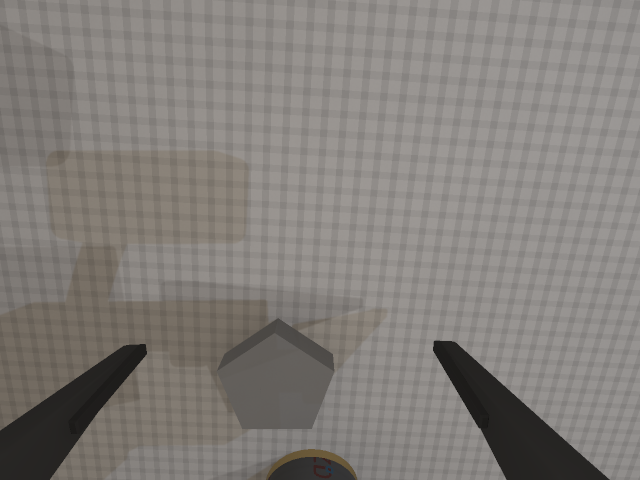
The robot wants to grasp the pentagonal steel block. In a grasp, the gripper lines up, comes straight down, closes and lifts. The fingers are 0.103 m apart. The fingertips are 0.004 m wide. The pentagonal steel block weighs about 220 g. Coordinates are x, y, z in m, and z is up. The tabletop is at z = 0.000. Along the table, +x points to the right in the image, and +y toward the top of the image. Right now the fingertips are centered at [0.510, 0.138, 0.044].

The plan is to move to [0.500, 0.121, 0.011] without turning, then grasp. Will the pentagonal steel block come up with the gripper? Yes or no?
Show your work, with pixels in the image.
Open fingertips: [163, 342] and [385, 339]
Their height above the table: 0.011 m
Way in: clear.
The fingers overlap it by 0.003 m from their tips.
They only catch its edge, so the first finger pushes it aside.
Answer: No
